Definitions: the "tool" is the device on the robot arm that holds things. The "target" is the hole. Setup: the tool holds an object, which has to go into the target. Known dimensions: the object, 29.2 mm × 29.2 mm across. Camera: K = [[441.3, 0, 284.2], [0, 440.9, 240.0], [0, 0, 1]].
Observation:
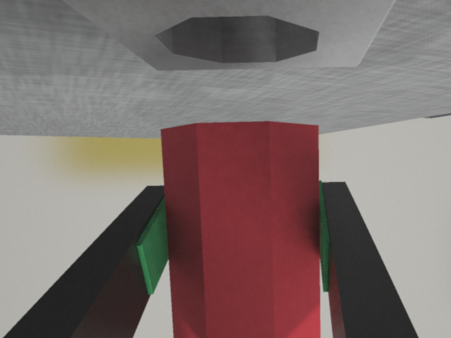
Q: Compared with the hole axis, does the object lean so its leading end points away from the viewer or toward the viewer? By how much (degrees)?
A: 0.0°

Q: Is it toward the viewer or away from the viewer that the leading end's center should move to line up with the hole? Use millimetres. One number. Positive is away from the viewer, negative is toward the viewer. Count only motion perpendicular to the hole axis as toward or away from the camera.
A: 0

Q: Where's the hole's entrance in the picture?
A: (240, 43)

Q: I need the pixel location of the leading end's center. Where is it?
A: (243, 130)

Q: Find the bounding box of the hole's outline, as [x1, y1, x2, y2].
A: [157, 15, 318, 62]

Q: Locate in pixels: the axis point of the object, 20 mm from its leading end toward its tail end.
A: (246, 230)

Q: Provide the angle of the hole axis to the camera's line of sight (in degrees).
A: 74.6

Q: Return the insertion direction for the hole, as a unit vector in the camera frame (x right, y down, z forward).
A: [-0.01, -0.99, -0.15]

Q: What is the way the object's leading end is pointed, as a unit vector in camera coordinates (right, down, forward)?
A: [-0.02, -0.99, -0.15]

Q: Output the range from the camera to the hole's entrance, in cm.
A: 9.3 cm

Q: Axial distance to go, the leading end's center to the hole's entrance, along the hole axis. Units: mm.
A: 16 mm

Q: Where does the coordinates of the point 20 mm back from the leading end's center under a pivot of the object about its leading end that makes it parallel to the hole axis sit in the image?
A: (245, 230)

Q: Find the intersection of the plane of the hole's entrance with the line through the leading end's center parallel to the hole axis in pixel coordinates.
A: (240, 43)
